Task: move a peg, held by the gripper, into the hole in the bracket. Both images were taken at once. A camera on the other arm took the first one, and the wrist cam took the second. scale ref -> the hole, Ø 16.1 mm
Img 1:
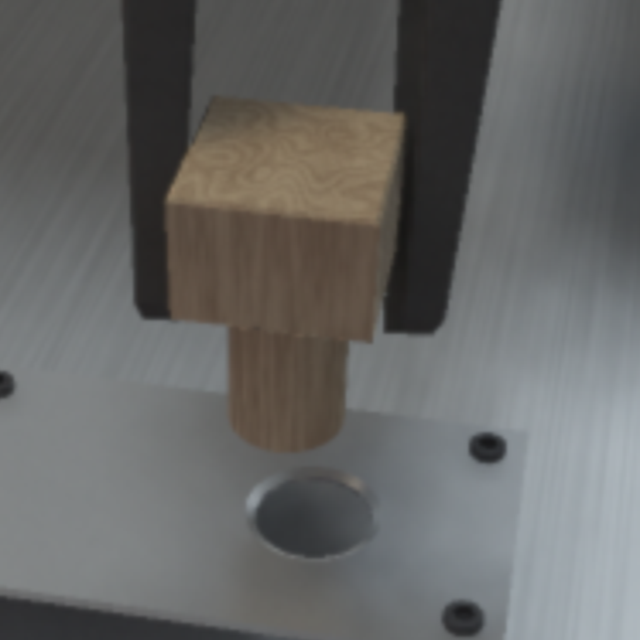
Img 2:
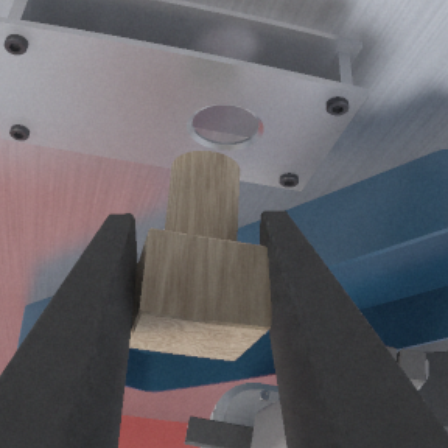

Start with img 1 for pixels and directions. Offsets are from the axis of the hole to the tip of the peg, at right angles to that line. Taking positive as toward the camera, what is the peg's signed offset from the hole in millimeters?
-3.4 mm
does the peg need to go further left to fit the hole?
no
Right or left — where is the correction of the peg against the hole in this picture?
Right
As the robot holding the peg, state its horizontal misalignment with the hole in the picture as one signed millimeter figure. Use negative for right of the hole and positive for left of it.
+4.0 mm
